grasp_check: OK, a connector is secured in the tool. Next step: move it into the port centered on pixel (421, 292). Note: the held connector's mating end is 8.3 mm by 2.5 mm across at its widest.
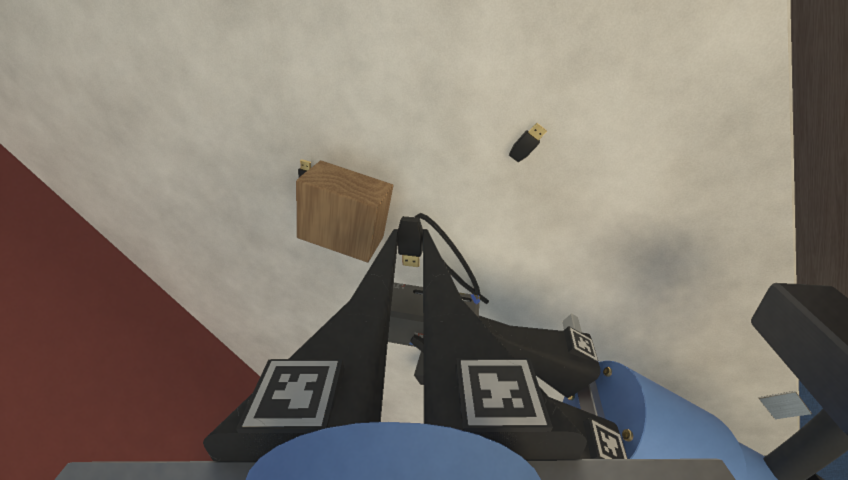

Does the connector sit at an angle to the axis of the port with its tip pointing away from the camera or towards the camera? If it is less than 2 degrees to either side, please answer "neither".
neither

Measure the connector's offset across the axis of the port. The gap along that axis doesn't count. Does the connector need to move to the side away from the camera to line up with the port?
No

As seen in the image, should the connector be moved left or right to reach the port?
Right

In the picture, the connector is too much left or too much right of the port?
Too much left

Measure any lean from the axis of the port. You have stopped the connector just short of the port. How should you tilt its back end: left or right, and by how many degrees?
Right, 2°

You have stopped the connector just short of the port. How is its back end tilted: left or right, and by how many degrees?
Left, 2°

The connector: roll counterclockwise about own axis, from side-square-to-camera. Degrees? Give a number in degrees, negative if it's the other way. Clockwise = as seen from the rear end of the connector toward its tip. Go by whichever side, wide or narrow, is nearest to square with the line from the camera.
-14

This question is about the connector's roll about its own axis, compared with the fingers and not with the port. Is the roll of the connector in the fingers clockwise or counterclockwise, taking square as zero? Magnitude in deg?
12 degrees clockwise
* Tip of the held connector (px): [411, 265]
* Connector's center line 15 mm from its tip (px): [410, 237]
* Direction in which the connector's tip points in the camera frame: [0.00, 0.85, 0.53]
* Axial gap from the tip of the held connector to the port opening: 12.1 mm
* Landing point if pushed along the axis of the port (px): [410, 285]
